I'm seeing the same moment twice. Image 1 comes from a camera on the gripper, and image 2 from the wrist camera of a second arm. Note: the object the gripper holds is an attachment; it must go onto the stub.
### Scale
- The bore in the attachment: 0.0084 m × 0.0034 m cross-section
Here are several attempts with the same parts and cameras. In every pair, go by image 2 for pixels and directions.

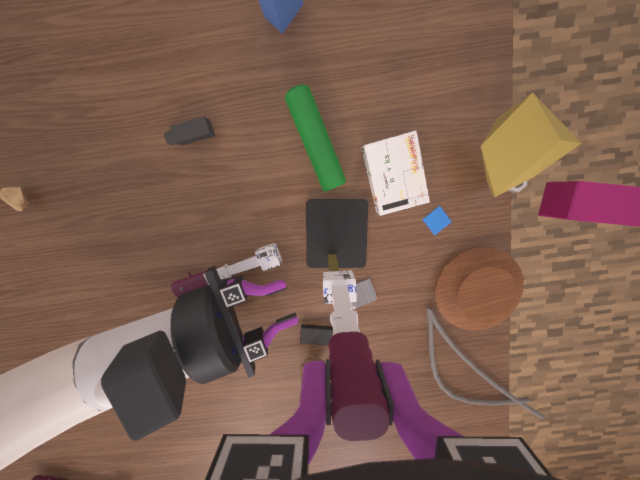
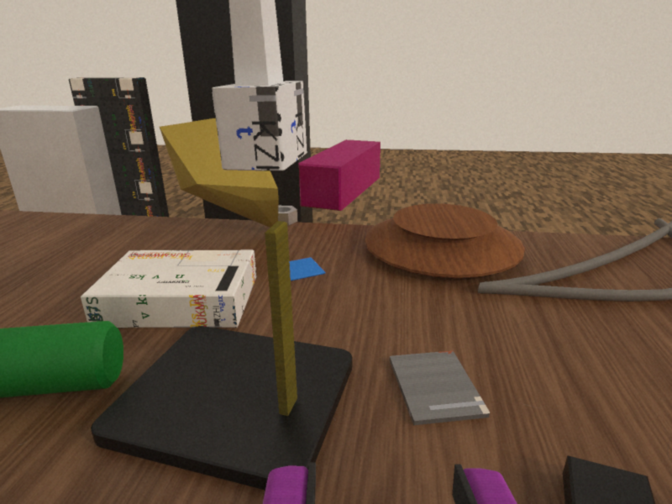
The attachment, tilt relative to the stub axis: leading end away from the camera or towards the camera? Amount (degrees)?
0 degrees
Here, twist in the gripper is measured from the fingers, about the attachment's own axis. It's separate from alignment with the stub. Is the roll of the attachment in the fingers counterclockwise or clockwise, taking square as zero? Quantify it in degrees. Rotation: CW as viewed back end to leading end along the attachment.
counterclockwise, 5 degrees
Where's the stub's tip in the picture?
(276, 225)
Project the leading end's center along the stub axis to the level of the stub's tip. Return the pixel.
(271, 222)
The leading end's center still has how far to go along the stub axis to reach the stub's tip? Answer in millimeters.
16 mm

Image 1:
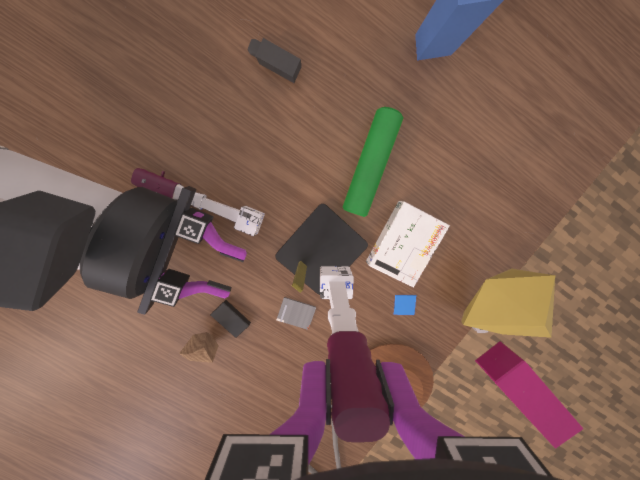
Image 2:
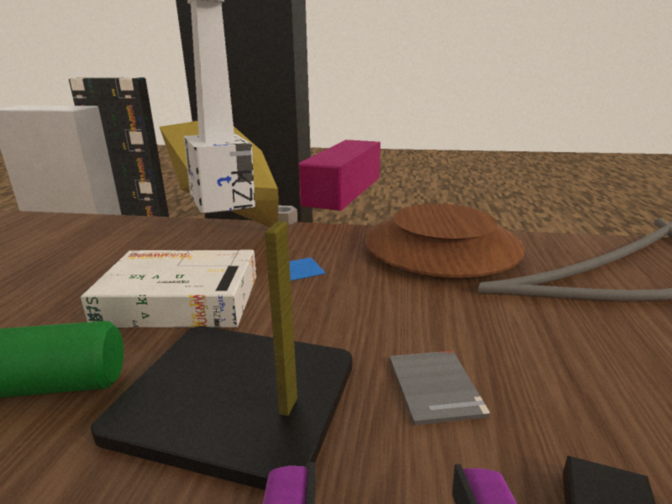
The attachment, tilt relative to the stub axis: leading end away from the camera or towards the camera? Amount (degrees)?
towards, 1 degree
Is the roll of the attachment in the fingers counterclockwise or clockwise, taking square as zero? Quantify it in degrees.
0 degrees
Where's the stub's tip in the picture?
(276, 225)
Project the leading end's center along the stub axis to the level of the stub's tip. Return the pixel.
(221, 202)
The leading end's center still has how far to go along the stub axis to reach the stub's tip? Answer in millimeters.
0 mm

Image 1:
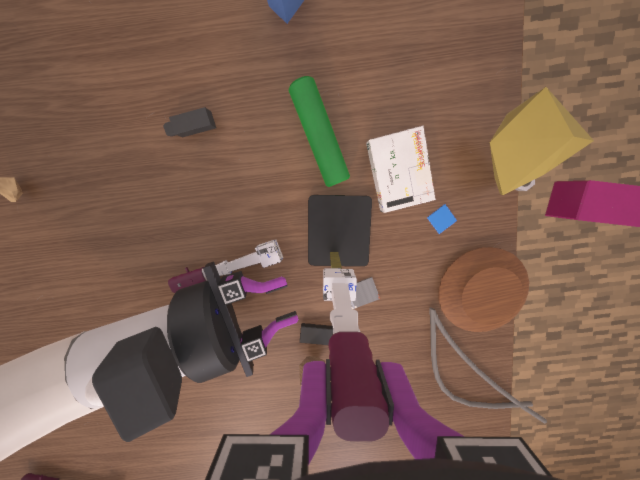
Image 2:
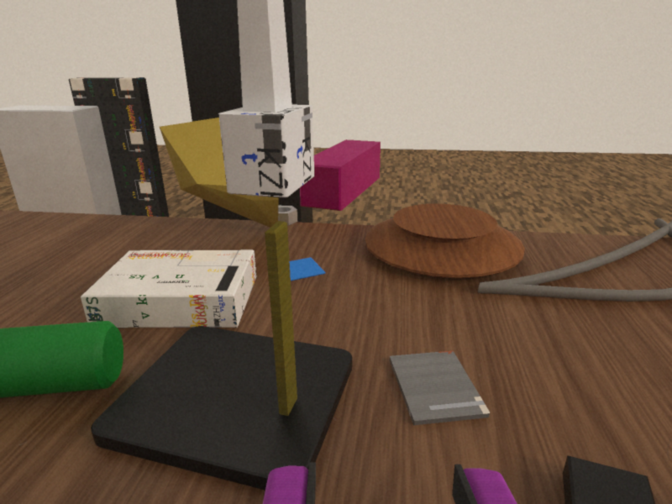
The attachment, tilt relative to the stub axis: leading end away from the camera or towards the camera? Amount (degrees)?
0 degrees
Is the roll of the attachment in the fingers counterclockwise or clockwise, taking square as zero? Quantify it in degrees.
0 degrees
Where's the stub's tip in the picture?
(276, 225)
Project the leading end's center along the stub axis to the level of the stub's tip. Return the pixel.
(276, 225)
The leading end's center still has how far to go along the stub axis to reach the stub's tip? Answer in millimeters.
11 mm

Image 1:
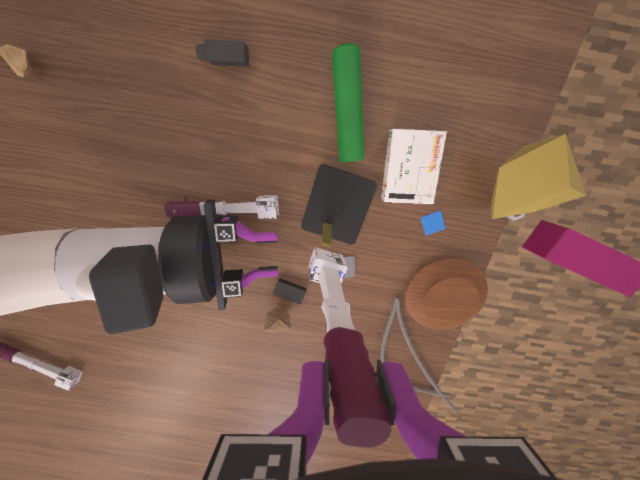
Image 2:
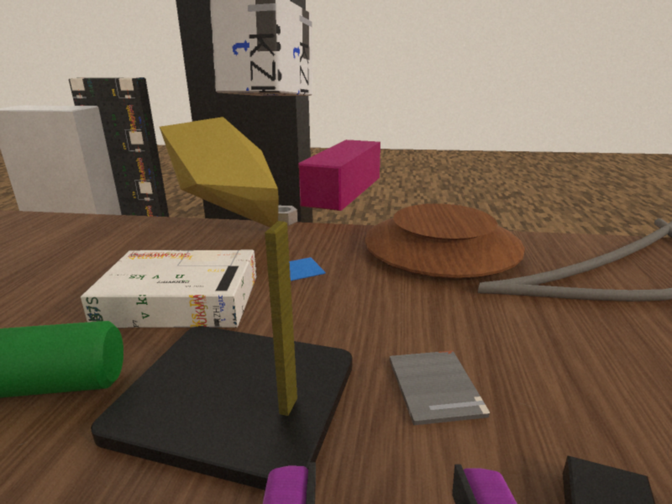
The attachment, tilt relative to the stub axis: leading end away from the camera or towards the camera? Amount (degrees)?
towards, 7 degrees
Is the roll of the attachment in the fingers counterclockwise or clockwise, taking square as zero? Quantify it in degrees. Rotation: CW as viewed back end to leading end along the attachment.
clockwise, 18 degrees
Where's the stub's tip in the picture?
(276, 225)
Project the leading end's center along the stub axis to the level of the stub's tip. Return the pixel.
(276, 225)
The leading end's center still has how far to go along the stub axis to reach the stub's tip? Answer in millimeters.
31 mm

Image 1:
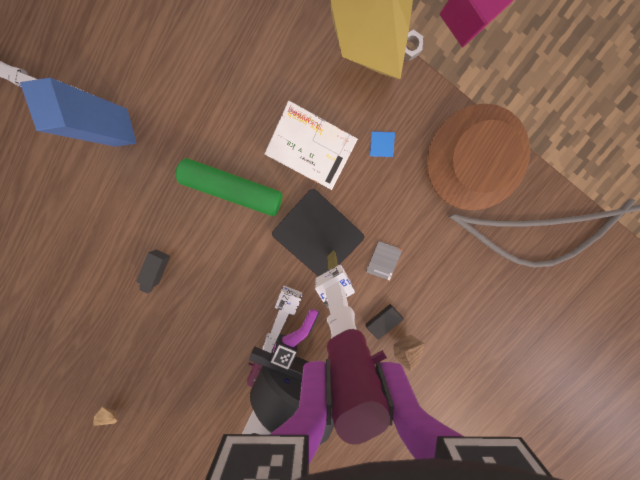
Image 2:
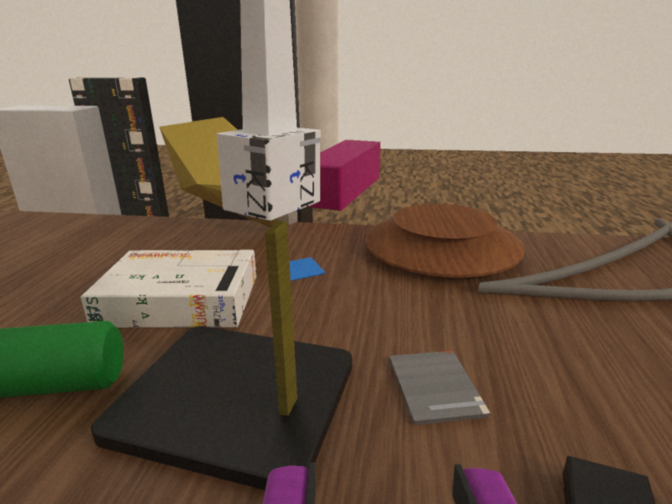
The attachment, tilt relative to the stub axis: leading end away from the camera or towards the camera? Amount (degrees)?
towards, 1 degree
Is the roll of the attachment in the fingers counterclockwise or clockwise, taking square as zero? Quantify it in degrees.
counterclockwise, 31 degrees
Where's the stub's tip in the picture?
(276, 225)
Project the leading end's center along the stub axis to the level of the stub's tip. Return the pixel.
(274, 227)
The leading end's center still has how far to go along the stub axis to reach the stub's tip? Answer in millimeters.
6 mm

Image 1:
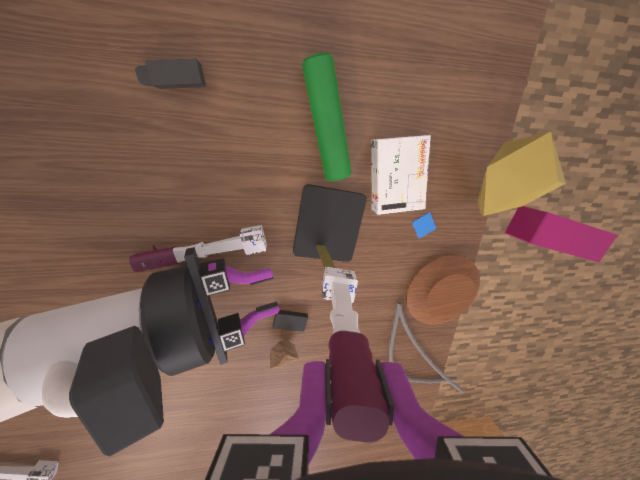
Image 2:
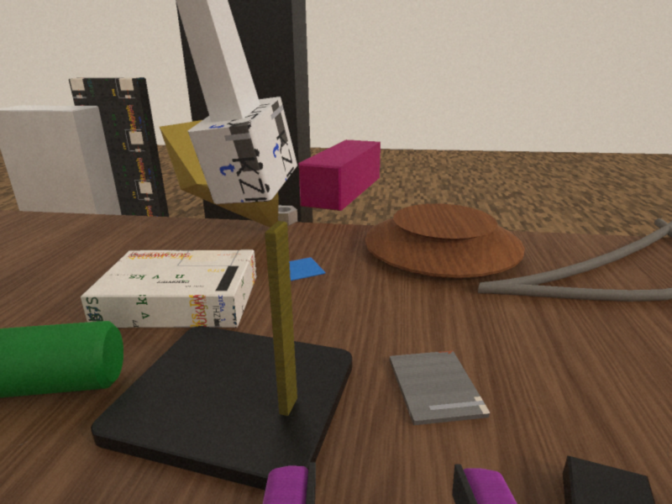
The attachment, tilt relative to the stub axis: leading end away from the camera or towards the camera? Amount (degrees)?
away, 7 degrees
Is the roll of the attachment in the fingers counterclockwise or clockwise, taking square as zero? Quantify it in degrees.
clockwise, 8 degrees
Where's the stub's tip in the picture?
(276, 225)
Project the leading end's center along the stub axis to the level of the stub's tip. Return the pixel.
(261, 224)
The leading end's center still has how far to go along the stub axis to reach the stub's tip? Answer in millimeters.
10 mm
